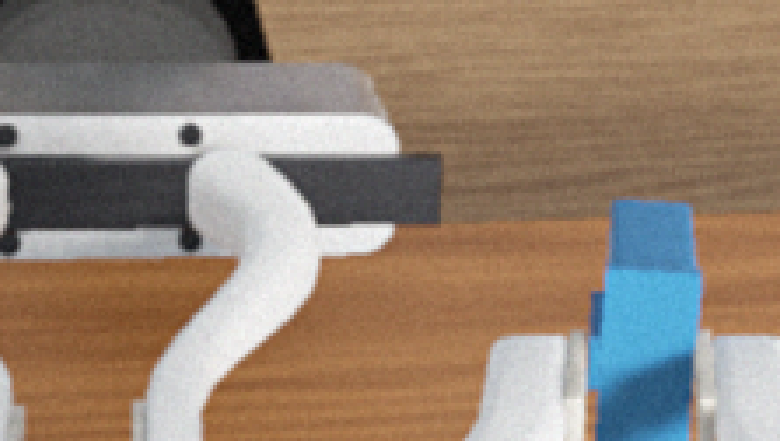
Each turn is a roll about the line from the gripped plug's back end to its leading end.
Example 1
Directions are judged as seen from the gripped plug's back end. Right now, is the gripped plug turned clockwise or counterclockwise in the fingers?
clockwise

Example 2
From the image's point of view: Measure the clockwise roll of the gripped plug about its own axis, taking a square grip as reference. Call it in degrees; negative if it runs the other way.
4

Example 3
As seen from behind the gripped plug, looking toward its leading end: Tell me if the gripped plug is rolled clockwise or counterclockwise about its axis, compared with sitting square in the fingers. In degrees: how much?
clockwise, 4°

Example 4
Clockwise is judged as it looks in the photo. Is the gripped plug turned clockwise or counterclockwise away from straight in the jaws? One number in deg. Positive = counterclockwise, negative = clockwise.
-4
